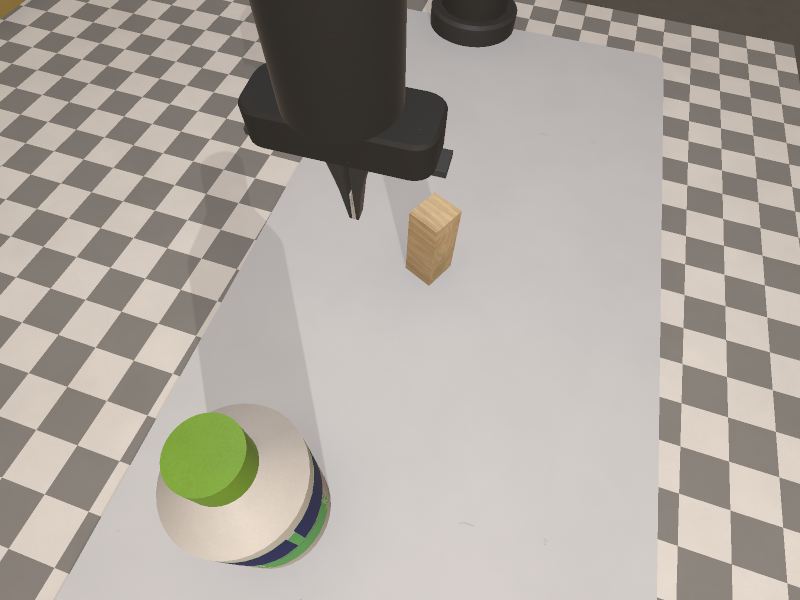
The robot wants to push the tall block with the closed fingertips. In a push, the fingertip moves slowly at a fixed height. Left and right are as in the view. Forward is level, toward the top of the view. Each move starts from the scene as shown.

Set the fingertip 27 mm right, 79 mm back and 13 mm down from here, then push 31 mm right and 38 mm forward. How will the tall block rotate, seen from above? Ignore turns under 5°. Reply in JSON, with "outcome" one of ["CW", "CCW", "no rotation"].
{"outcome": "CCW"}

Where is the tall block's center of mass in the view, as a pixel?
(431, 241)

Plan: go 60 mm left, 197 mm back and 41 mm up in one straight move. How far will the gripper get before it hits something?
About 161 mm

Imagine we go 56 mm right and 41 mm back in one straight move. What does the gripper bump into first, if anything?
The tall block
